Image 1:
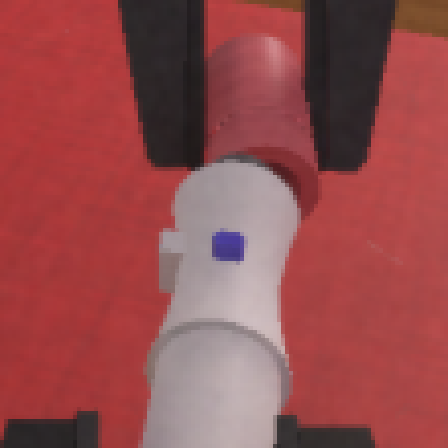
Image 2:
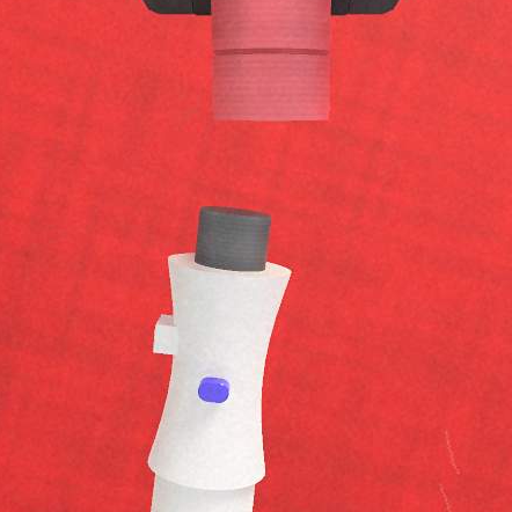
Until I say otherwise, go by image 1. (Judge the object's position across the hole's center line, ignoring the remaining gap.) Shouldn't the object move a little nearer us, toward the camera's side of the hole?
No
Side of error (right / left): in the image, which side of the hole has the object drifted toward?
Left
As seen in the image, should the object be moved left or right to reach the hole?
Right
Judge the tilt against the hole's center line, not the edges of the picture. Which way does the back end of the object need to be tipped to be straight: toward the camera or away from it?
The back end needs to be tipped away from the camera.
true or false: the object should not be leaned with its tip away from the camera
true
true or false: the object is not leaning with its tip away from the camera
false
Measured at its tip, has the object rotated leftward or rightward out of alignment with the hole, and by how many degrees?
Rightward, 6.9°
